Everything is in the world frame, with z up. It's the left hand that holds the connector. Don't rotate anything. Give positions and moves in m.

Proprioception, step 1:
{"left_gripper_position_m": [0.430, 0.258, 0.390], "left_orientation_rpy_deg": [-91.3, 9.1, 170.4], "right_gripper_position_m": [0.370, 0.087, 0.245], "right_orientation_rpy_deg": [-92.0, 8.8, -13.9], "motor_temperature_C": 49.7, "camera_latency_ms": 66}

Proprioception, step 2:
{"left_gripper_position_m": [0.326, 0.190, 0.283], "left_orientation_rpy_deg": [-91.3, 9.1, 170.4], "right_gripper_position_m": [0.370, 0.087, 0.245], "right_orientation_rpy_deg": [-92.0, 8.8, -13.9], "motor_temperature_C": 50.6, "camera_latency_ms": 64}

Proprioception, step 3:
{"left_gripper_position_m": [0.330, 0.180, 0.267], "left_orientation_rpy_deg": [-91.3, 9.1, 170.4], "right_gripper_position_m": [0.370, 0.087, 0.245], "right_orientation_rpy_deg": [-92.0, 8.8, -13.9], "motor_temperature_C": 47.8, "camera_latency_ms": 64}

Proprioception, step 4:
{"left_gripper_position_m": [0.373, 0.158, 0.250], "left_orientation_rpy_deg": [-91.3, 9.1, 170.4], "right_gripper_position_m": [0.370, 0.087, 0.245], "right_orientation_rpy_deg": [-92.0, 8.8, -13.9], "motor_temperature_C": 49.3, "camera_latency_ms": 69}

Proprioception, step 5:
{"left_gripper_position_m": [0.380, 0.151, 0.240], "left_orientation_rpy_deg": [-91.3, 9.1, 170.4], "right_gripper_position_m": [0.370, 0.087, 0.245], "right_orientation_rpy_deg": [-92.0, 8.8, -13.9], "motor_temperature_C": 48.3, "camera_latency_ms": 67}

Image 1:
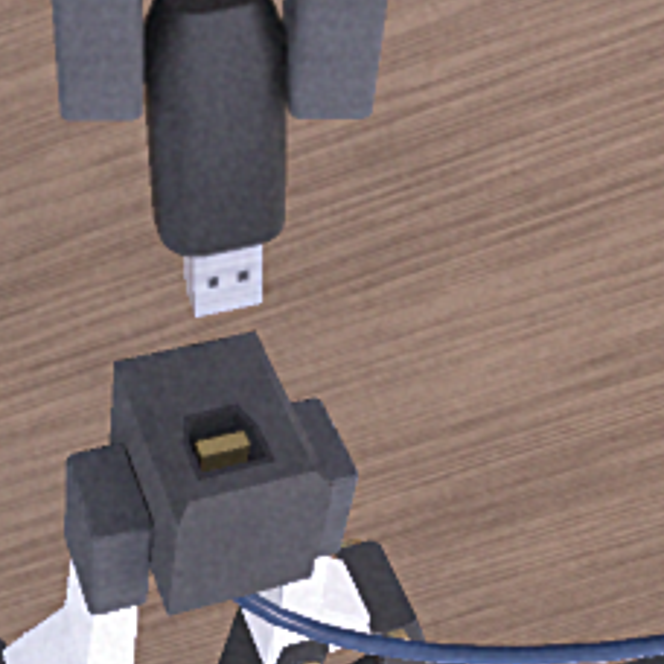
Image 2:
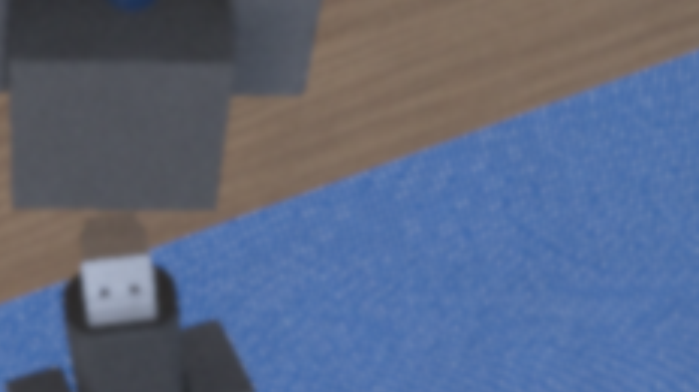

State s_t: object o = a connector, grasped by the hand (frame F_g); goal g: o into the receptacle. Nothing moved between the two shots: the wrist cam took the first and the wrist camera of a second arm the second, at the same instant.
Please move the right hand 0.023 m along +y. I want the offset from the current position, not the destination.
[0.000, 0.023, 0.000]

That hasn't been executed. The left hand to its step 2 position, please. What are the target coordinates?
[0.326, 0.190, 0.283]

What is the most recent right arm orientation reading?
[-92.0, 8.8, -13.9]
